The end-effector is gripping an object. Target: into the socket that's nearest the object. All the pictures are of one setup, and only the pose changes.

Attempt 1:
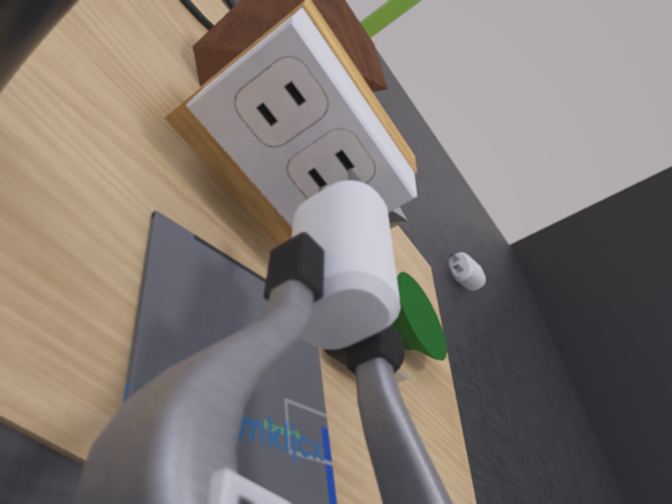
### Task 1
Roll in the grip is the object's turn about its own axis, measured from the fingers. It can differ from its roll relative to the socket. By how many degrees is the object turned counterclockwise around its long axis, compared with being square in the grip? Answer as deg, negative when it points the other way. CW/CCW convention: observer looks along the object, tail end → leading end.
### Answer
0.0
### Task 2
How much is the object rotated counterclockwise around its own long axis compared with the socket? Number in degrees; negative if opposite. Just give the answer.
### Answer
0.0
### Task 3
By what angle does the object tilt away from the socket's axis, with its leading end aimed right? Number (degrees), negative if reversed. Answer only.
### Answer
-5.8
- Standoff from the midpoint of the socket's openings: 10.7 mm

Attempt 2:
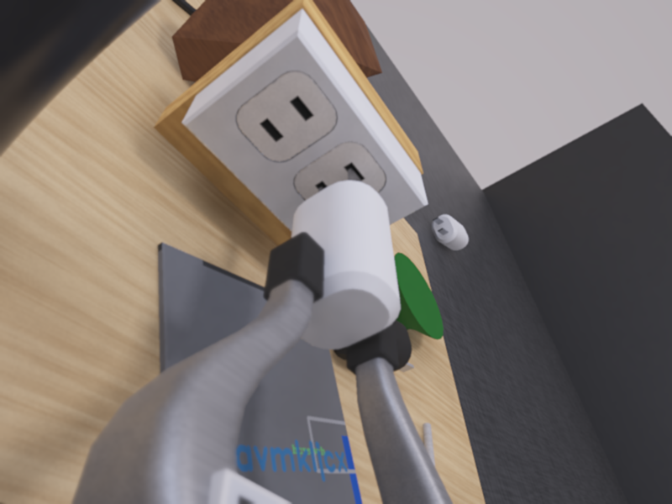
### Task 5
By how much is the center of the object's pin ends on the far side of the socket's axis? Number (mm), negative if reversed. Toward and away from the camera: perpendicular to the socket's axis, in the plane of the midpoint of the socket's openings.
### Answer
0.0
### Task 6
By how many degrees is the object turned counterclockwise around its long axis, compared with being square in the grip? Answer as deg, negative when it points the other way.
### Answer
0.0
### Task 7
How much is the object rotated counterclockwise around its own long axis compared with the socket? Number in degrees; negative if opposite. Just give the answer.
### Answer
0.0
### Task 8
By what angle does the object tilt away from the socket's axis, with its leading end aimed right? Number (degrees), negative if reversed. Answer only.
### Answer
0.0
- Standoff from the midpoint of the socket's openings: 1.4 mm

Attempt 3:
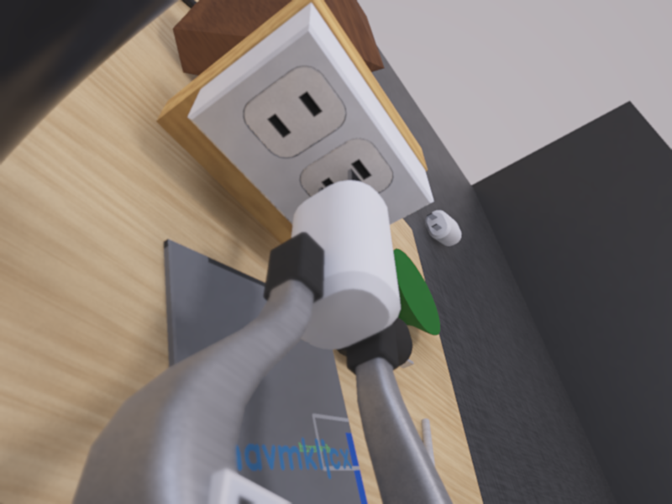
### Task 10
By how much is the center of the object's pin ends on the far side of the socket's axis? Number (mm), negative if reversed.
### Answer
1.4
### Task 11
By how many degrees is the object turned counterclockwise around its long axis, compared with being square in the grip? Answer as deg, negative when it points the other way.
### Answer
0.0
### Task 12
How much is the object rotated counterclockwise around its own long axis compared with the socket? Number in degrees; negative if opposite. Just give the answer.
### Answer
1.1
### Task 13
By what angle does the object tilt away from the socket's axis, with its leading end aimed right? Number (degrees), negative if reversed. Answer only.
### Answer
0.9
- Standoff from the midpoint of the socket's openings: 1.0 mm

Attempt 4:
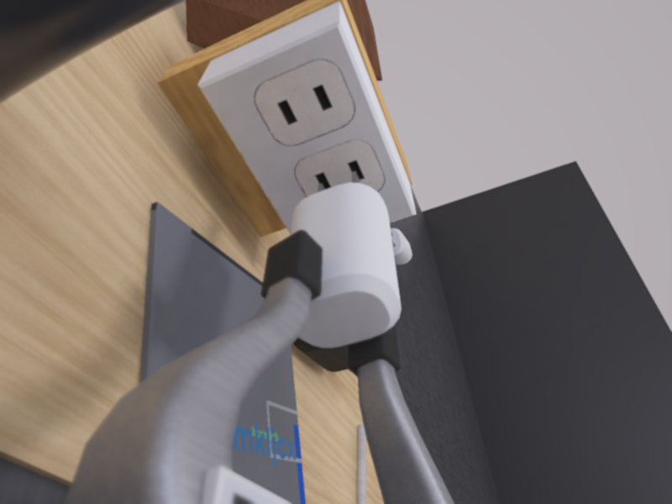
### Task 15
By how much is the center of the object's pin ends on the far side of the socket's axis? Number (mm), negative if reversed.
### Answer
0.0
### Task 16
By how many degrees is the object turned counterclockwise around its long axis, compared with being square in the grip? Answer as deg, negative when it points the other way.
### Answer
-13.2
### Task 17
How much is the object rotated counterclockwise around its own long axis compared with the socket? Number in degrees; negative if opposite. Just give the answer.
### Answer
0.0
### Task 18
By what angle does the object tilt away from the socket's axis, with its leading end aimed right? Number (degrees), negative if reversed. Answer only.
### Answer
0.0
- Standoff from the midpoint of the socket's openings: 5.0 mm

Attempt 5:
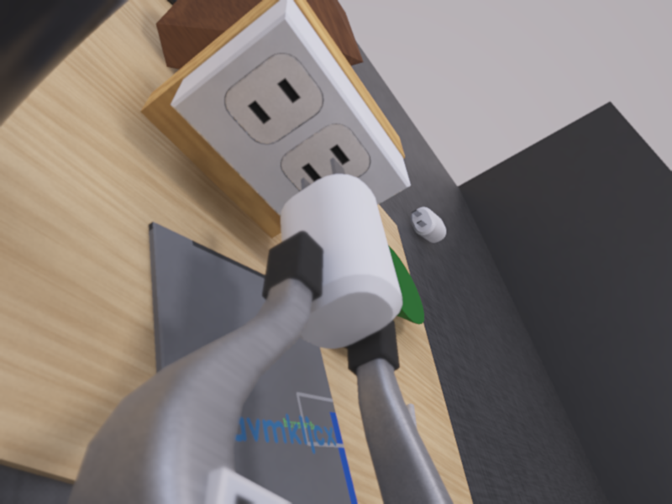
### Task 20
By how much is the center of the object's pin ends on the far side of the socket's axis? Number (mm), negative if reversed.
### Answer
-2.5
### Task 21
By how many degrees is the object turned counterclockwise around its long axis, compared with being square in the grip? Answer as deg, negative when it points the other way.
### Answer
0.1
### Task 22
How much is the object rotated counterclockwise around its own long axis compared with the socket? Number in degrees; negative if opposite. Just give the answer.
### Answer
1.2
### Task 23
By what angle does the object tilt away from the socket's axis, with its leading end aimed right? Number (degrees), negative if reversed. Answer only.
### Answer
-4.0
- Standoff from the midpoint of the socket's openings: 10.6 mm

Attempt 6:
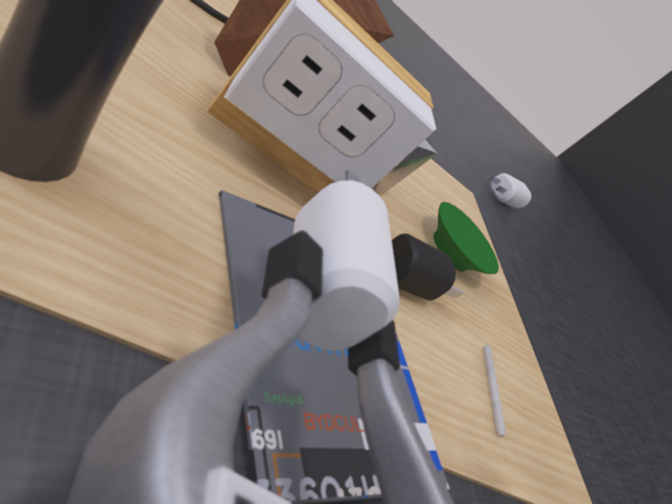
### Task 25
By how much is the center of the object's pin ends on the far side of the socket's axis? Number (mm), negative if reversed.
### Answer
2.5
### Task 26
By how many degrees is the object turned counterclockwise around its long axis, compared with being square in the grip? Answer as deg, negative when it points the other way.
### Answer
9.8
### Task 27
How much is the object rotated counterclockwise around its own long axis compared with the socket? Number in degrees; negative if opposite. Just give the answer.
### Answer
-3.1
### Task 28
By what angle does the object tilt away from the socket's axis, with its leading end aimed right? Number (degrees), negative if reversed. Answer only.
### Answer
-2.3
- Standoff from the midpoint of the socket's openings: 47.1 mm

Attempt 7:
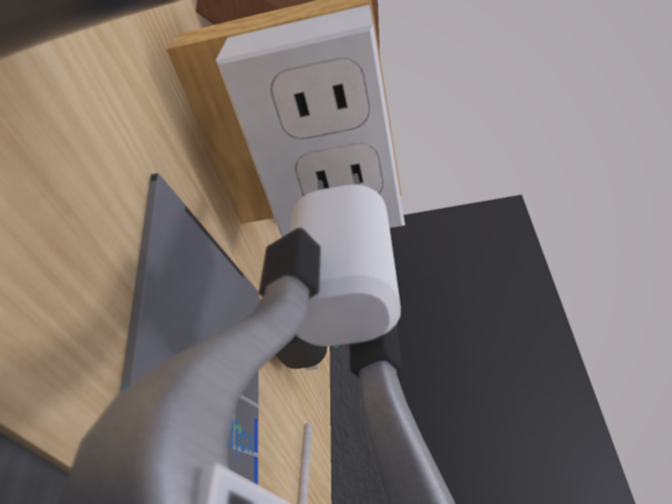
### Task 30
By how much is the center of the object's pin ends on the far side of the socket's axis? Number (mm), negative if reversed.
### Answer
-0.3
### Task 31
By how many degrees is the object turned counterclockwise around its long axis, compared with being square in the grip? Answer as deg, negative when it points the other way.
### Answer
-24.0
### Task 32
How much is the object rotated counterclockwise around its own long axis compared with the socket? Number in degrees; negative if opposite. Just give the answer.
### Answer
0.0
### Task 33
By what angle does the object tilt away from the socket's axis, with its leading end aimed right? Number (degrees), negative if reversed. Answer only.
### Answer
-0.2
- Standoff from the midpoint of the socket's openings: 5.2 mm

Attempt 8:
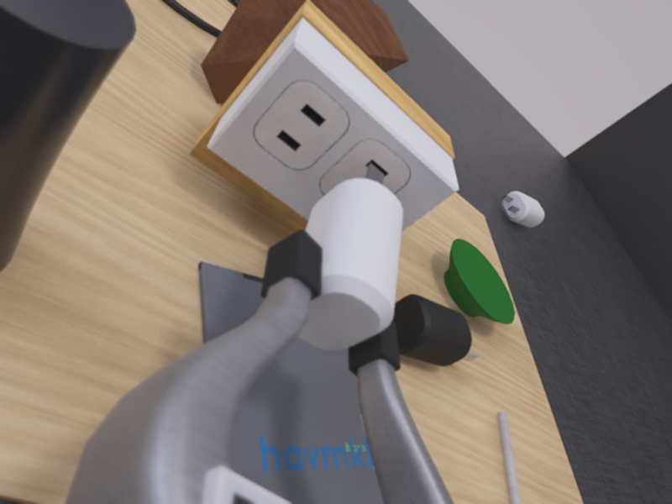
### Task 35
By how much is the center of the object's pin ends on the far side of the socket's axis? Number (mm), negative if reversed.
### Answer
-2.3
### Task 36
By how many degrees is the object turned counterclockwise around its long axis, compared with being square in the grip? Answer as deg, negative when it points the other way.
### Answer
12.2
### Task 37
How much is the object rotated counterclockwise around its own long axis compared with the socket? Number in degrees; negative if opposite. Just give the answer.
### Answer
0.1
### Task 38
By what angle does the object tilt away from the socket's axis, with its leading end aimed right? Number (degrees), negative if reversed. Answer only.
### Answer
5.9
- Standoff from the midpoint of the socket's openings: 3.3 mm
